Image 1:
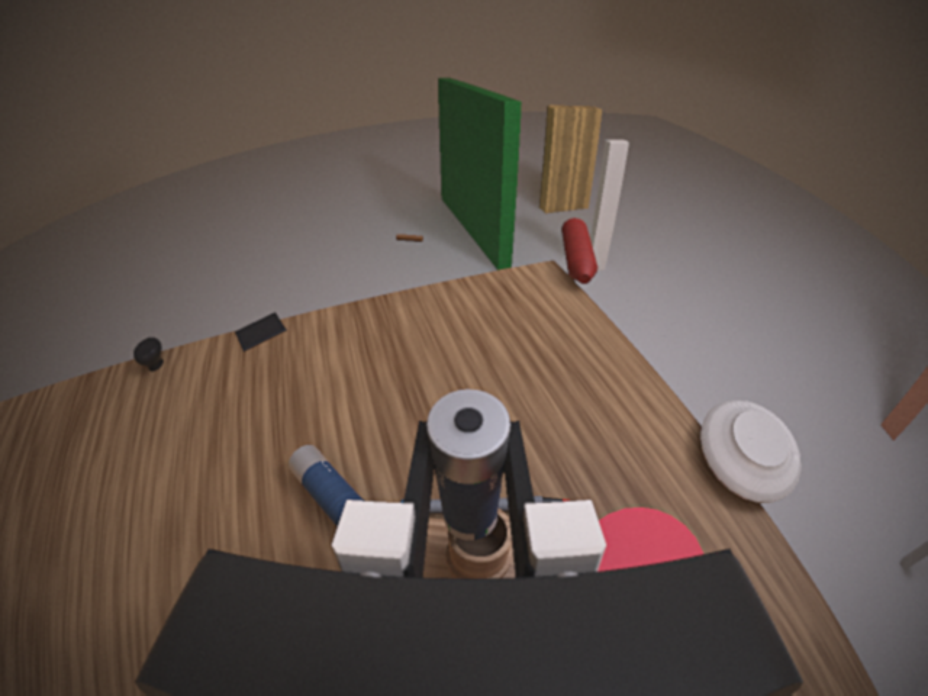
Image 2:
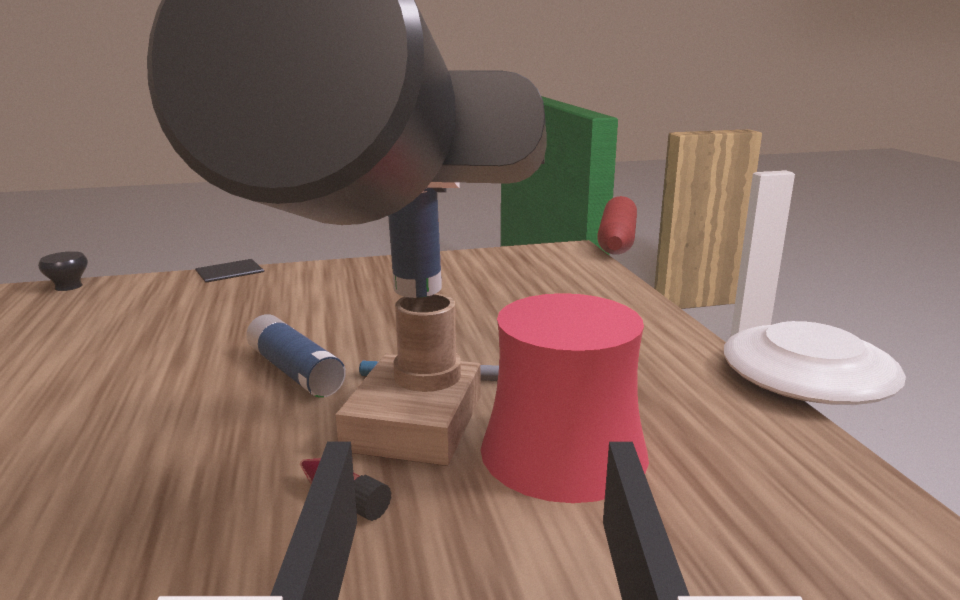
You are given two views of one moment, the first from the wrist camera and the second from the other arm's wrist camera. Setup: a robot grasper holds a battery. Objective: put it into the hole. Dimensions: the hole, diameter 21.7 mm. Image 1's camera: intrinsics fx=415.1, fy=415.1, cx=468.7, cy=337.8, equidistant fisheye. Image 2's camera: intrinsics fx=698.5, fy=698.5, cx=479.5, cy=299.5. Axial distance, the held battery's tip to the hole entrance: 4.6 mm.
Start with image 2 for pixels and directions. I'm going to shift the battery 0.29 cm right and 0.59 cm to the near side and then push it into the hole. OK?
Not yet. Tilt the battery's back end 3.2° to the far side, pivoting on its tip. Then make that move, and guide it straight in.
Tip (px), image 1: x=470, y=515
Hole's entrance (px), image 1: x=480, y=531
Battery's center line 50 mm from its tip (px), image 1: x=469, y=458
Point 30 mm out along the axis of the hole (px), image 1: x=482, y=500
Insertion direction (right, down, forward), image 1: [0.00, 0.74, 0.67]
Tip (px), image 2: x=417, y=288
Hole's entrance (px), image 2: x=425, y=302
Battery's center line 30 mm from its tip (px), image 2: x=413, y=223
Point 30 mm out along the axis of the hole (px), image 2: x=422, y=236
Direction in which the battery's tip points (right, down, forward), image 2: [0.02, 0.91, 0.42]
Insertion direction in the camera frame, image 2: [0.00, 0.93, 0.36]
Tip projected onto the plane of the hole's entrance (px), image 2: x=418, y=298
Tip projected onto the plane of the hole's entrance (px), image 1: x=470, y=520
